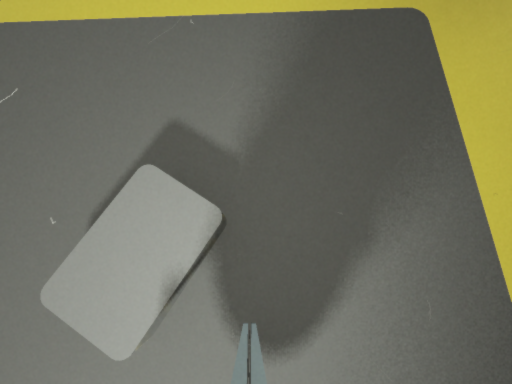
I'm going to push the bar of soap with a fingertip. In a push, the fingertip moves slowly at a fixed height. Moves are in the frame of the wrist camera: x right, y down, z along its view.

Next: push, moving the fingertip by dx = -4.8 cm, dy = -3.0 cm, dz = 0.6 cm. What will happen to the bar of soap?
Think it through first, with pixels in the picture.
The push goes from [249, 326] to [161, 266].
In the picture, it goes mostly left.
The center of mass is at [145, 253].
The push's line passes through the center of mass.
Pushing left, through the center of mass, slides it with almost no turn.
Answer: It slides along with almost no turn.

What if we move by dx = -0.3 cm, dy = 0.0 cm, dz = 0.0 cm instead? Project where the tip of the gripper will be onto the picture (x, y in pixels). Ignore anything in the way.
[243, 326]

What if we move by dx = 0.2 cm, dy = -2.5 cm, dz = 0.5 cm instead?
[254, 275]

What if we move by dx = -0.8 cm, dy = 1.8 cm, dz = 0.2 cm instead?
[235, 357]

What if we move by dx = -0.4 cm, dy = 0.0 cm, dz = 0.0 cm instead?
[241, 326]
